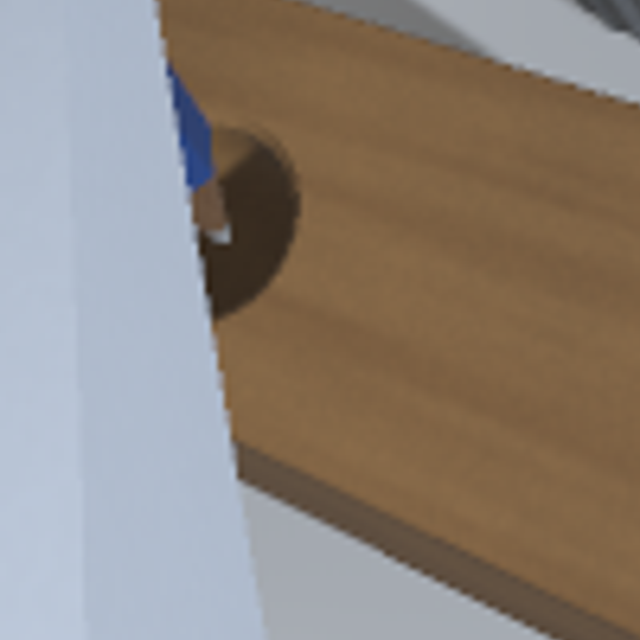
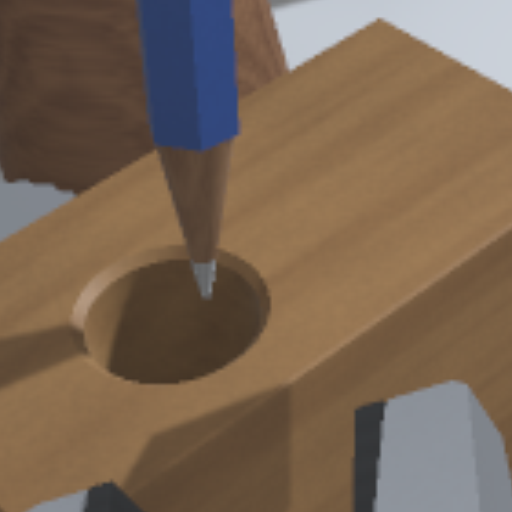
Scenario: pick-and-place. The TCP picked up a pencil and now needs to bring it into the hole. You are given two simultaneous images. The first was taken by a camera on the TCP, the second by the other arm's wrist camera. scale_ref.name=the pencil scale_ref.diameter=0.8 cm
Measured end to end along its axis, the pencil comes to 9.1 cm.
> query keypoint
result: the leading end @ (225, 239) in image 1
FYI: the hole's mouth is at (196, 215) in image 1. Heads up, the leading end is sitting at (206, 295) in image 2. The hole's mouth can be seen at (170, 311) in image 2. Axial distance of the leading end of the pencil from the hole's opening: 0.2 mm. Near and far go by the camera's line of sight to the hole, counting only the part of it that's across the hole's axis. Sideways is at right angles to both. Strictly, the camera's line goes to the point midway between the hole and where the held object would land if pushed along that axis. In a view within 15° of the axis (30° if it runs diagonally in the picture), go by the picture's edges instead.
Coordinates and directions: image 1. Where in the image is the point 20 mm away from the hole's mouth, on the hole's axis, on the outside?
(77, 117)

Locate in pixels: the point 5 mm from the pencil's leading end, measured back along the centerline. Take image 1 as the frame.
(208, 215)

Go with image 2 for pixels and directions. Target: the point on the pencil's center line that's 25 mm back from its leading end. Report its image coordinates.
(185, 29)

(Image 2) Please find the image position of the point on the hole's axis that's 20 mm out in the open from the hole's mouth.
(129, 127)

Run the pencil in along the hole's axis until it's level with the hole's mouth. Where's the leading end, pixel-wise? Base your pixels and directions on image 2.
(206, 297)

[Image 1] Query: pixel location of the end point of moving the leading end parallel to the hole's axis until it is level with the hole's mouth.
(226, 240)

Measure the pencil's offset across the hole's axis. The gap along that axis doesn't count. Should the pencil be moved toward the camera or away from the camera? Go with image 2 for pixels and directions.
toward the camera

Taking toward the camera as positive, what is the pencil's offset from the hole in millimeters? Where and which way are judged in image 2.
-1.0 mm

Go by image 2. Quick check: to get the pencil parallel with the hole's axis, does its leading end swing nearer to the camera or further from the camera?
Further

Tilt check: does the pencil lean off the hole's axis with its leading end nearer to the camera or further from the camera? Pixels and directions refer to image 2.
Nearer

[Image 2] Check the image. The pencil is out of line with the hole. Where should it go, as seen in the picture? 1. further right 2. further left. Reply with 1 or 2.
2

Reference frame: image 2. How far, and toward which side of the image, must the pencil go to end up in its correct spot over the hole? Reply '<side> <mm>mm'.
left 3.4mm
